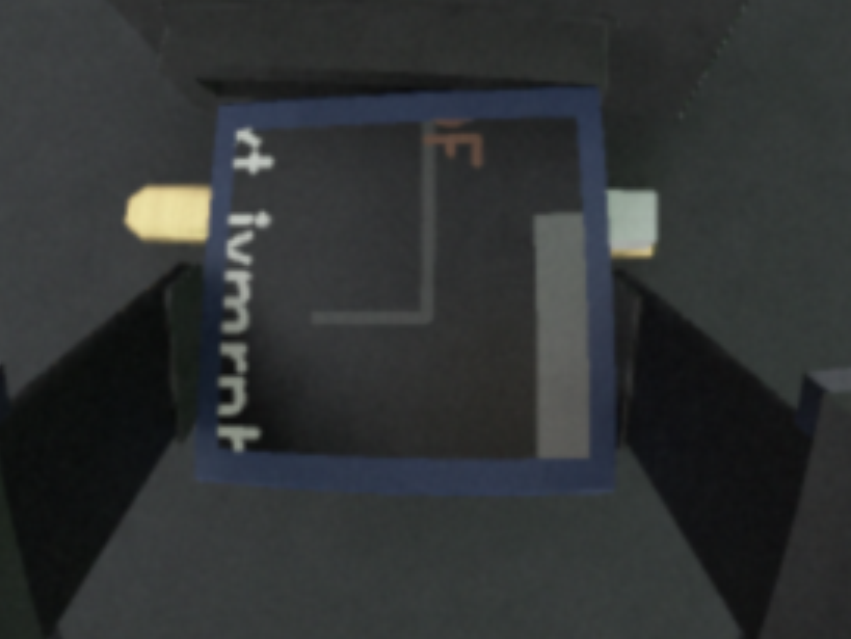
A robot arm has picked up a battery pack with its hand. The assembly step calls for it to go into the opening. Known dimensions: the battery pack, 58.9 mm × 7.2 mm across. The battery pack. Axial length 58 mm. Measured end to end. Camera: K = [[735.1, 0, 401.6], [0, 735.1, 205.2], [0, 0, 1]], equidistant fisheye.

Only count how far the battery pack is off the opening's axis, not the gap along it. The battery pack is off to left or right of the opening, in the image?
Right
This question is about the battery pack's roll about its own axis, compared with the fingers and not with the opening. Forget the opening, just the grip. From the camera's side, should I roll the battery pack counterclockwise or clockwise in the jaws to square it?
clockwise
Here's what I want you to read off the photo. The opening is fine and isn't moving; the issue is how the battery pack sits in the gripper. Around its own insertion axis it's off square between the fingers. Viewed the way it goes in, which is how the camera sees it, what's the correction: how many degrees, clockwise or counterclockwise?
8.8 degrees clockwise
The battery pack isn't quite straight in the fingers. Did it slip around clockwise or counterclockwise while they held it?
It slipped around counterclockwise, 8.8 degrees.
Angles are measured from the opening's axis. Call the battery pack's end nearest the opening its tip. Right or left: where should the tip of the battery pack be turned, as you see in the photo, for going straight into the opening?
right
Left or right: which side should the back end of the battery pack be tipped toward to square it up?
Left
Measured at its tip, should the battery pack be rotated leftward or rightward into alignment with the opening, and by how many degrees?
Rightward, 5.6°
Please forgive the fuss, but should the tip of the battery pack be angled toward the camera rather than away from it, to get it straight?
Yes
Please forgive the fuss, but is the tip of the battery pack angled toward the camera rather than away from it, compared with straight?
No
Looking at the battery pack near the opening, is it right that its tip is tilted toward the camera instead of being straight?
No
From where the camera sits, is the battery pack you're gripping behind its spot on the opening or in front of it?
In front
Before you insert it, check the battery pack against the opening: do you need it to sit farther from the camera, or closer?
Farther
